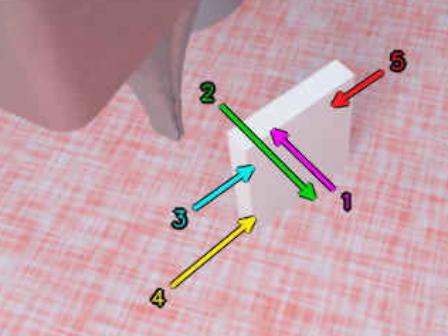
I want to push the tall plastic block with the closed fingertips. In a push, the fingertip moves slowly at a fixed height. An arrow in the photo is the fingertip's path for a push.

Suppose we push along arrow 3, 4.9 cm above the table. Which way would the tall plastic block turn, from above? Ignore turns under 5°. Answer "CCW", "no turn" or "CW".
no turn
